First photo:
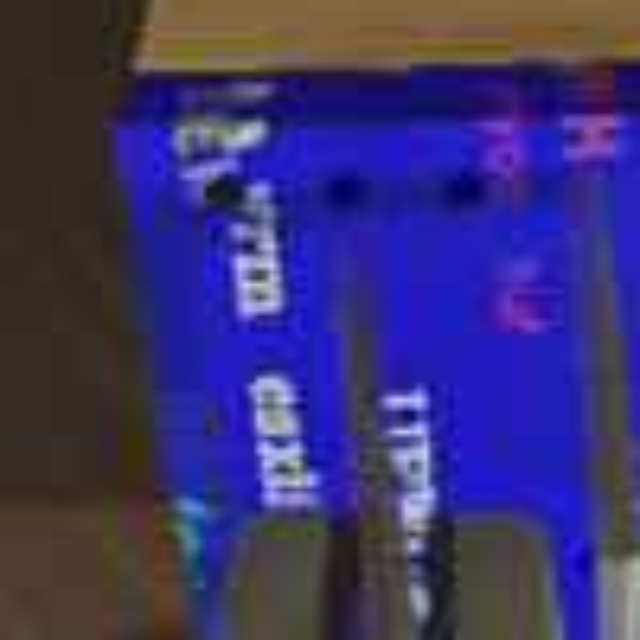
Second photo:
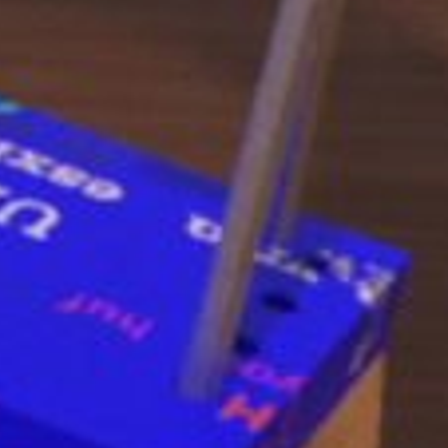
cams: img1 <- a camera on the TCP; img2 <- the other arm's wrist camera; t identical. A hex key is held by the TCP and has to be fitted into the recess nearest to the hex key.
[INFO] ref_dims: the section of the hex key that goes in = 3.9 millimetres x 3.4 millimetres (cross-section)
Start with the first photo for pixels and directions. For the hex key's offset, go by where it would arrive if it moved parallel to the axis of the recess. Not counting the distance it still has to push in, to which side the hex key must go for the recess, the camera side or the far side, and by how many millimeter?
To the camera side, 2.4 mm.
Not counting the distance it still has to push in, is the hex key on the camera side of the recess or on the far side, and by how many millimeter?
On the far side, 2.4 mm.
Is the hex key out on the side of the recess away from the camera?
Yes
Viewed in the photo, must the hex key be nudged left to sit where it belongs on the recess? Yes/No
Yes
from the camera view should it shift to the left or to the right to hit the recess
to the left
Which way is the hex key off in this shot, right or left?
It's off to the right.
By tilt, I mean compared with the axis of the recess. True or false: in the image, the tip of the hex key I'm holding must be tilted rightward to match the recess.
True
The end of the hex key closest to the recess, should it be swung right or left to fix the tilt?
It should be swung right.
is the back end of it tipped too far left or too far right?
right
